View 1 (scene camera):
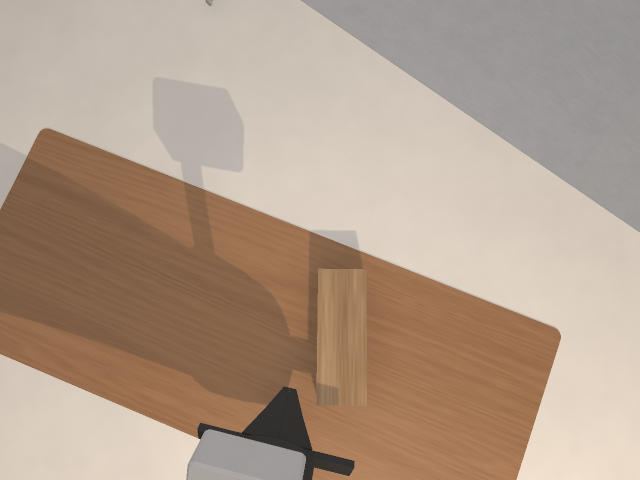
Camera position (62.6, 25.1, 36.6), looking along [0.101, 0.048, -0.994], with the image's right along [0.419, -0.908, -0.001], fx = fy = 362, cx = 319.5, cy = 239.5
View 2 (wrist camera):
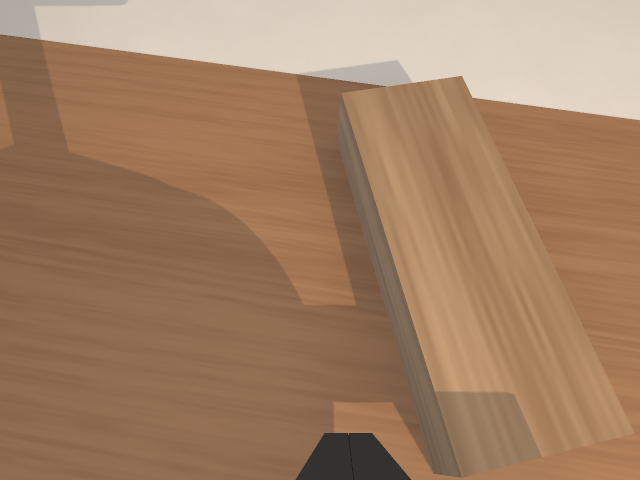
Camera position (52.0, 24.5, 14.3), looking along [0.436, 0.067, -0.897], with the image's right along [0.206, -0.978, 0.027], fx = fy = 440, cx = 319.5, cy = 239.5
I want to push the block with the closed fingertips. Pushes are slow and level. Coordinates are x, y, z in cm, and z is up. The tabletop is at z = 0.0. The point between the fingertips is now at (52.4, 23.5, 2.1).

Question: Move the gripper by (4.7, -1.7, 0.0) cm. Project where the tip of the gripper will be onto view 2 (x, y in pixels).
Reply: (432, 291)

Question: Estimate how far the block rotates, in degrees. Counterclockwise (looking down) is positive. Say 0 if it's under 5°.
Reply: 11

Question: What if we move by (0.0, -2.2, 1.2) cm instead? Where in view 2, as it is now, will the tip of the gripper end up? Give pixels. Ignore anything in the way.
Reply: (449, 473)

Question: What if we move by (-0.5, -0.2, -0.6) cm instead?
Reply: (351, 472)
